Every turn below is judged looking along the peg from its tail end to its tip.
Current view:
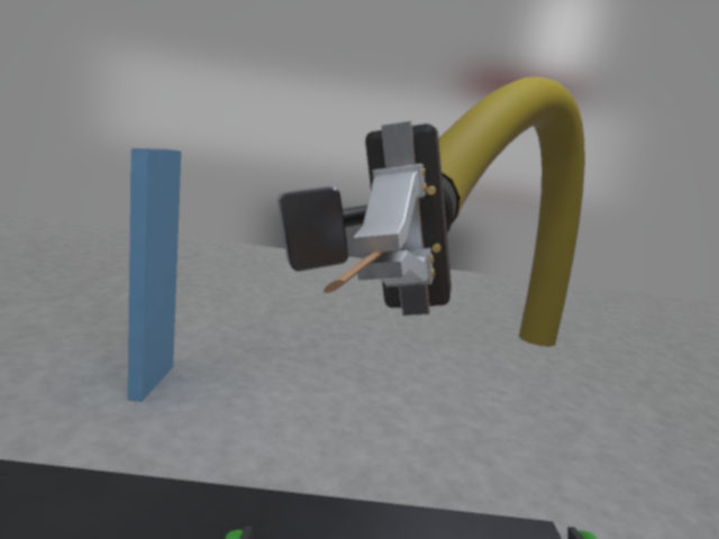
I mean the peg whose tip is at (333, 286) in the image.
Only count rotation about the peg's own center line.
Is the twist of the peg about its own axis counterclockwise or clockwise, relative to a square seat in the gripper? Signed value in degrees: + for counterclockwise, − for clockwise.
-24
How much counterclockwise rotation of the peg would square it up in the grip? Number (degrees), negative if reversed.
24
